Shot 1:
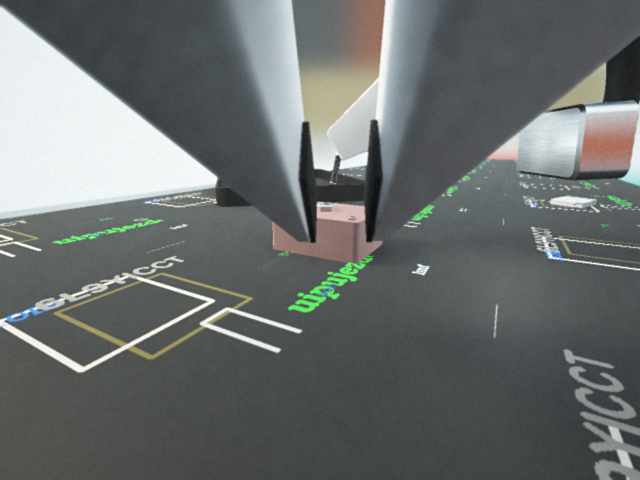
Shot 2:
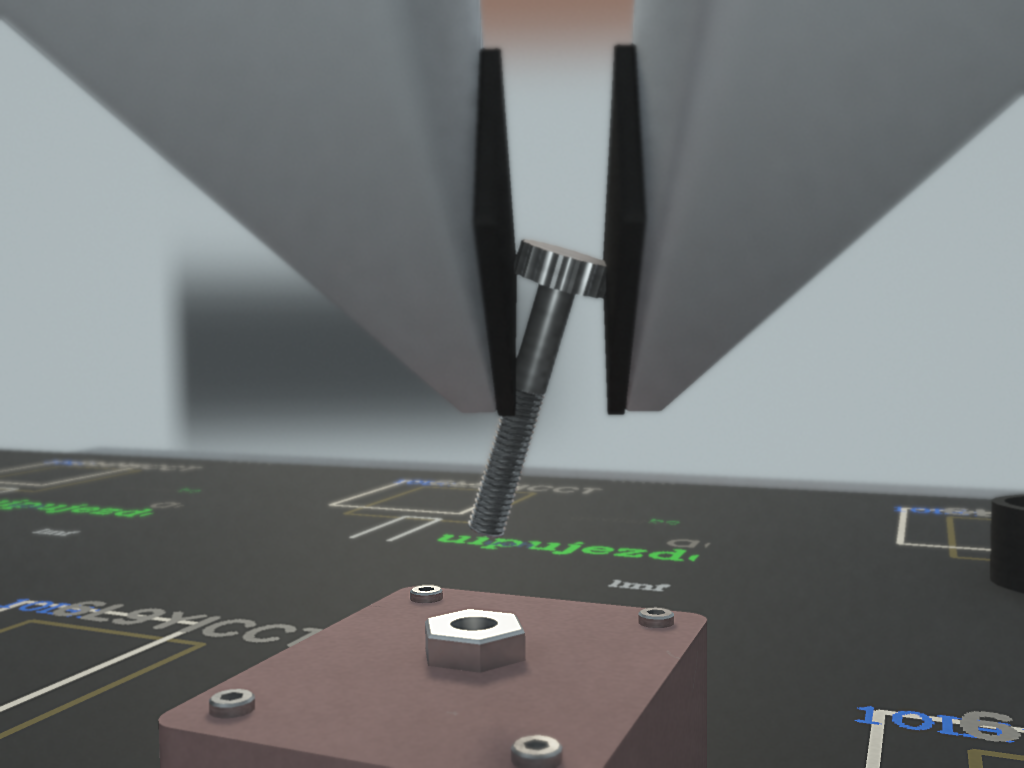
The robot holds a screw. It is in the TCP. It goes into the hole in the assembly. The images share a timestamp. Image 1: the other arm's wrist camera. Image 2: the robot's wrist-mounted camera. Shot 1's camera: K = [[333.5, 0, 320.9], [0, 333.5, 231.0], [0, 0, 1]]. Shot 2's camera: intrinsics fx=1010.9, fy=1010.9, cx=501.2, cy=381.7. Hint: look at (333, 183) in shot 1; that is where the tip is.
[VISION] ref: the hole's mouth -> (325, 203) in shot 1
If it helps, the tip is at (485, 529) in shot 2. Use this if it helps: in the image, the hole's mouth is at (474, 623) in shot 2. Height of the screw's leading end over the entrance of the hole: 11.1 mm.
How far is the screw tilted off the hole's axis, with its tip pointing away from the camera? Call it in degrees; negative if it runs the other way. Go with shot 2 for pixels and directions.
10
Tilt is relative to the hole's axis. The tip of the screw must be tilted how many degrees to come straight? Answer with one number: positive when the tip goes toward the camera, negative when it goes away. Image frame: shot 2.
+10°
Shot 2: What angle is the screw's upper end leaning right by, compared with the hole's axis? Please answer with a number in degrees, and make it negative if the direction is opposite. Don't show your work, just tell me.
16
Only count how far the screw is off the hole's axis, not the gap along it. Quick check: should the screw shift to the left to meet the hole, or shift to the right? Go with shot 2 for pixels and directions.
It should shift to the left.
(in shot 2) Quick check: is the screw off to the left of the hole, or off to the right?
It's off to the right.
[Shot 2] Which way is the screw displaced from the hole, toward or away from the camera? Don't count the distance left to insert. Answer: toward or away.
toward
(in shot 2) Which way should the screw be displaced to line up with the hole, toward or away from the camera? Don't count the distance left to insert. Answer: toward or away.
away
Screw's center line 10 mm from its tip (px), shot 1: (336, 166)
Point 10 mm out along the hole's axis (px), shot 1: (325, 186)
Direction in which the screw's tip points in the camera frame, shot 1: [-0.20, 0.98, -0.02]
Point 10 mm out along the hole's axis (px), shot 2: (472, 532)
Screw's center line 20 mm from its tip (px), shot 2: (539, 349)
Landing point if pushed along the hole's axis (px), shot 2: (487, 634)
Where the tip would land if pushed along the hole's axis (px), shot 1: (332, 203)
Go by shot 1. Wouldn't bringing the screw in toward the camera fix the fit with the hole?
Yes
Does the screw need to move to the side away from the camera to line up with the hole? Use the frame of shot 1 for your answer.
No
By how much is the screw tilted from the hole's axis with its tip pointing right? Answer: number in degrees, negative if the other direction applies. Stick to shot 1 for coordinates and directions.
-11
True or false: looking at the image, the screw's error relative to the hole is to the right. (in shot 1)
True
